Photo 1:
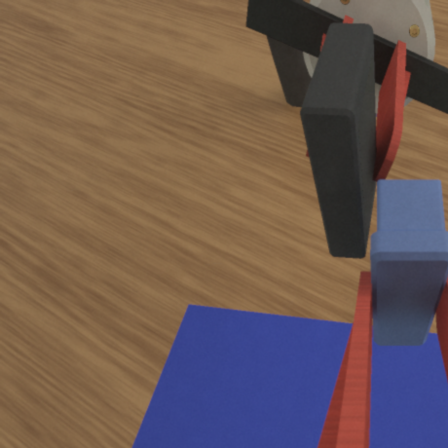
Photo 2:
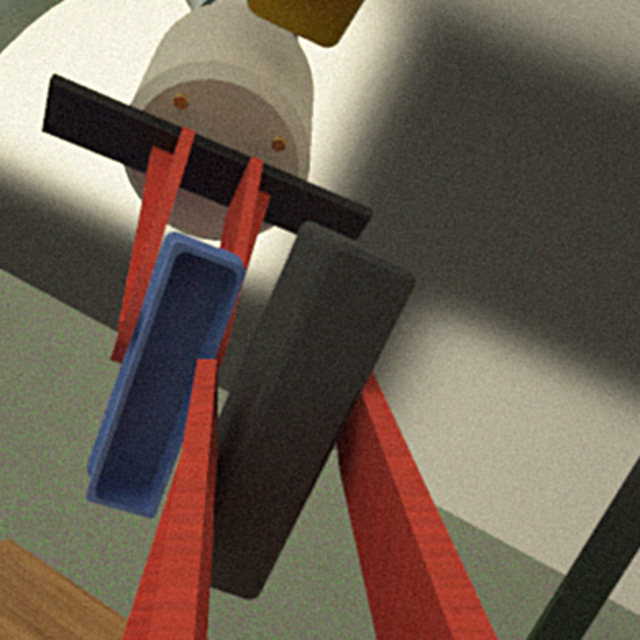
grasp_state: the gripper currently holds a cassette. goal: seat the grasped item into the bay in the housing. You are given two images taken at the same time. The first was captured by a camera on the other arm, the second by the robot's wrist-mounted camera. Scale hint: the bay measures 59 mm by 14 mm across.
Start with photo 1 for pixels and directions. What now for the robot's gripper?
Tilt the cassette's tail end 6° to the left and 5° toward the viewer, pivoting on its leading end. Shift the cassette 0.0201 m to the right and 0.0143 m away from the viewer. Then guide it straight in.

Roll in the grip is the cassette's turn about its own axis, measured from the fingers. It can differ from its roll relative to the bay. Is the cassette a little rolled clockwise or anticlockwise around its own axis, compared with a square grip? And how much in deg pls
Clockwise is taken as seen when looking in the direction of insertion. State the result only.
22° clockwise

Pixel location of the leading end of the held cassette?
[338, 201]

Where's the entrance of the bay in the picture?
[402, 245]

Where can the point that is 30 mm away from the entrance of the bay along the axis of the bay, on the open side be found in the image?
[400, 175]

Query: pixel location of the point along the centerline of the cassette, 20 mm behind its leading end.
[348, 157]

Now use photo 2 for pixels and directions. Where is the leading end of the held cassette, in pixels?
[275, 361]

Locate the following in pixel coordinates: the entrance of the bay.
[163, 388]

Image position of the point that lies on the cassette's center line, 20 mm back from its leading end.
[281, 391]

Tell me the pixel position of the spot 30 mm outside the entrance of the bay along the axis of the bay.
[166, 432]

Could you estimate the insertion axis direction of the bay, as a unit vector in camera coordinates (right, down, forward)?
[-0.14, -0.28, 0.95]

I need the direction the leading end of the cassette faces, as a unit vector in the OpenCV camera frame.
[-0.01, -0.33, 0.94]

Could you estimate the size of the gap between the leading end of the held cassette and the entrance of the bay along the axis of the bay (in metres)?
0.0062

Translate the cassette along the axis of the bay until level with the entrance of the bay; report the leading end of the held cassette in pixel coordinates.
[270, 355]

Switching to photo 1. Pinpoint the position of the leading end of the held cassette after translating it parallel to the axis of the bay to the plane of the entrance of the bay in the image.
[337, 218]

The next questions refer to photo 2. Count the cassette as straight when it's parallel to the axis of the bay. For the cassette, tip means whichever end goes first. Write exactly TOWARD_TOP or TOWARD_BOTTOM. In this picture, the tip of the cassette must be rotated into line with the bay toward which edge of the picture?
TOWARD_BOTTOM

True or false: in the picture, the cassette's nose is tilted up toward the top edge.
True
